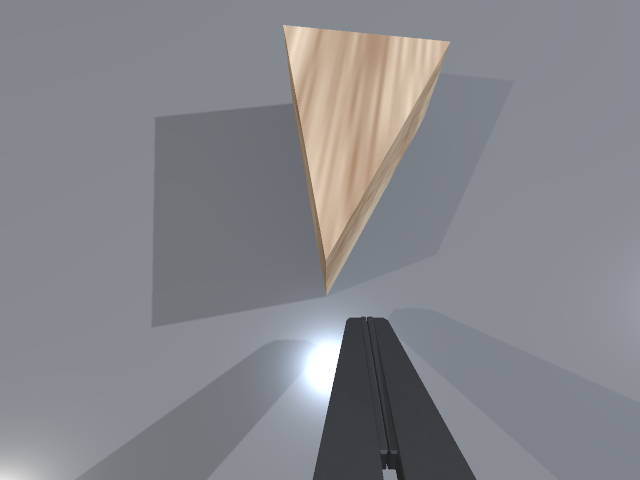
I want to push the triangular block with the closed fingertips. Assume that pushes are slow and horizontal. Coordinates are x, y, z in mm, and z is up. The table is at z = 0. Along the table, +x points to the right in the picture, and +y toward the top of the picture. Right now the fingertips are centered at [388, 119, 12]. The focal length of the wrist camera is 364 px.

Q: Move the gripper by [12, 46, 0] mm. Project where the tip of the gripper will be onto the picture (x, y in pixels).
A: [396, 173]

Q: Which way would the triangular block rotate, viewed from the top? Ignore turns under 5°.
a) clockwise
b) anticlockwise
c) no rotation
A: c

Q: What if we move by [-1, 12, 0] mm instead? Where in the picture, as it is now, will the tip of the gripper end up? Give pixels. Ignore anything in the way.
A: [361, 278]
